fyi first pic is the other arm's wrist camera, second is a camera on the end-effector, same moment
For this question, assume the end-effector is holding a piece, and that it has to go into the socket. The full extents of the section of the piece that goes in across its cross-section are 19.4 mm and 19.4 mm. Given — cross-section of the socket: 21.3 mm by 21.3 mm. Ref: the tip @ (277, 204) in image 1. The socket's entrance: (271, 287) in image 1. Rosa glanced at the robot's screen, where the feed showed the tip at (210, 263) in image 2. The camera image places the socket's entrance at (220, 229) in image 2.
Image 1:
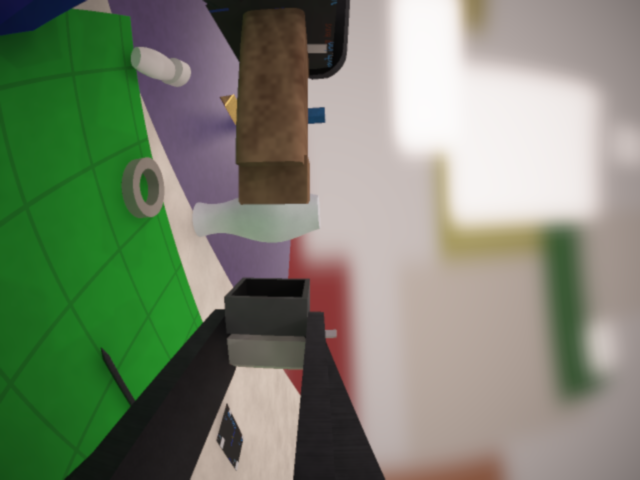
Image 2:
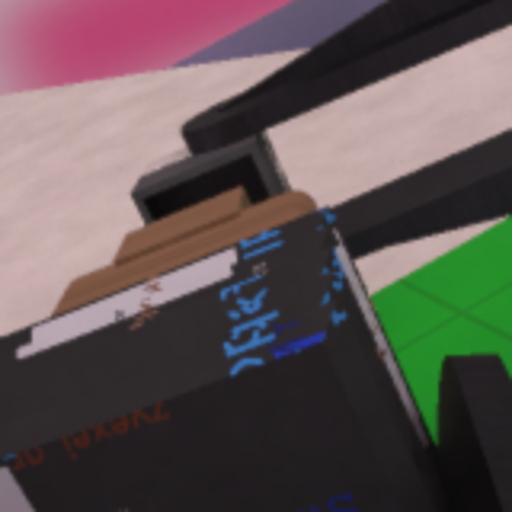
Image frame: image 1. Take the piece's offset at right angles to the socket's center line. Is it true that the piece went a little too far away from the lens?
No
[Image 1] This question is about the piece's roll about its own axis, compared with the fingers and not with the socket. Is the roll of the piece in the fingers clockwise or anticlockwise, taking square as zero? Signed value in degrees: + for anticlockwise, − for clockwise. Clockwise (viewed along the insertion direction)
22
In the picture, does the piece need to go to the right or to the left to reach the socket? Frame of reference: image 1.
It needs to go to the left.
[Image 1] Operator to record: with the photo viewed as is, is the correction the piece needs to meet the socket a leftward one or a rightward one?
Leftward
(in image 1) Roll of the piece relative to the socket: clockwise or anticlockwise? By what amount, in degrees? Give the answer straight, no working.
0°
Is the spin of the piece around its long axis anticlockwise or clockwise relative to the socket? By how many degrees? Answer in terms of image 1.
0°
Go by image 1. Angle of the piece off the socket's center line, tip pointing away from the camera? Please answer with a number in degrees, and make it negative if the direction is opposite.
-1
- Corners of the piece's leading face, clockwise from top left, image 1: (240, 204), (253, 204), (308, 203), (305, 204)
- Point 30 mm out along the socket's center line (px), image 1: (269, 192)
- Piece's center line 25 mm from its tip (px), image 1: (277, 124)
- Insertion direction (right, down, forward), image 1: [-0.01, 0.99, 0.12]
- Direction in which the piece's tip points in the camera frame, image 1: [0.00, 0.99, 0.11]
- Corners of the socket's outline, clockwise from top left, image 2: (141, 198), (250, 153), (298, 258), (191, 301)
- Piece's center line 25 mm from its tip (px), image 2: (196, 329)
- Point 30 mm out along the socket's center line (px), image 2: (207, 289)
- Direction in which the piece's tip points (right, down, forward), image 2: [-0.02, -0.22, 0.98]
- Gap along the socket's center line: 26.5 mm
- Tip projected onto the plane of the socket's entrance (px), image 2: (222, 213)
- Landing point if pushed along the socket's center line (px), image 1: (278, 288)
